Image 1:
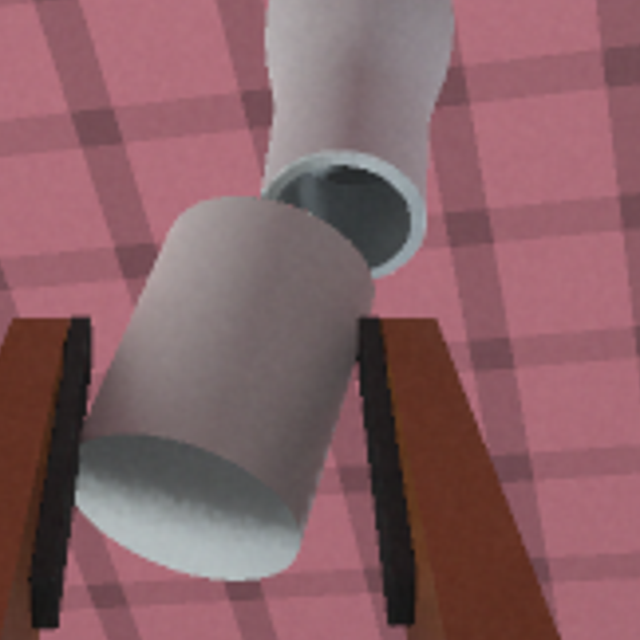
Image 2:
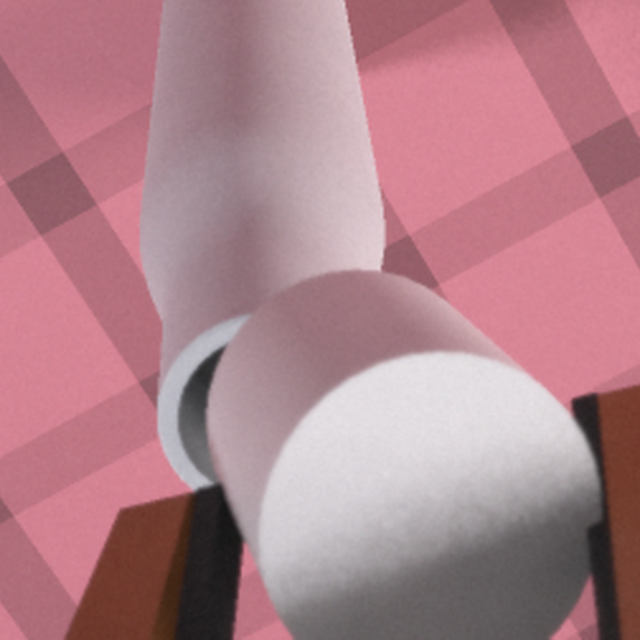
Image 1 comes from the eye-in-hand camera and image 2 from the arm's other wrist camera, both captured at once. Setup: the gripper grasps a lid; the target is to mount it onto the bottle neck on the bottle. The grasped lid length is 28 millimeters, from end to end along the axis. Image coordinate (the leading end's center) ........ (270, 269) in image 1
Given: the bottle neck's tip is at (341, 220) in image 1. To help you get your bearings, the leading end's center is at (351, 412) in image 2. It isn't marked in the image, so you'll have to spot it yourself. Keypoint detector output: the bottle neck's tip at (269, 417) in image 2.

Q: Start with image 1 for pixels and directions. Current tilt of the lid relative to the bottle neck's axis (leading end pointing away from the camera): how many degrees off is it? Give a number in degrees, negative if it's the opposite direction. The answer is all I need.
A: -11
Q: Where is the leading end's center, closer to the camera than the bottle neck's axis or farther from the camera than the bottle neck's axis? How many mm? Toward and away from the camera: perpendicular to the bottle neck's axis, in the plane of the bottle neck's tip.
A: 2 mm farther
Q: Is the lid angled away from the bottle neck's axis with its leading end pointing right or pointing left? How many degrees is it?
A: 10° right
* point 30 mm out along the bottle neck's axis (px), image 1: (322, 435)
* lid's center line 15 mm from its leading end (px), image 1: (225, 389)
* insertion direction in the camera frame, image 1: [0.09, -0.51, 0.85]
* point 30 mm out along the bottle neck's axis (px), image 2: (278, 635)
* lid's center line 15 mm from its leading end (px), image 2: (391, 467)
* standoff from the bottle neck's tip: 7 mm
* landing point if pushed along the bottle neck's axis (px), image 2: (346, 373)
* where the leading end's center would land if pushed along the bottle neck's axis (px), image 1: (276, 228)
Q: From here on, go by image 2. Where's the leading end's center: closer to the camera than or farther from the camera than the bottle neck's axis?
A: closer
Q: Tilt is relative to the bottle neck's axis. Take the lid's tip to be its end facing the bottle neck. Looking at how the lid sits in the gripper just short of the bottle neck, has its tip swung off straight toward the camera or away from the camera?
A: Its tip has swung 12° away from the camera.
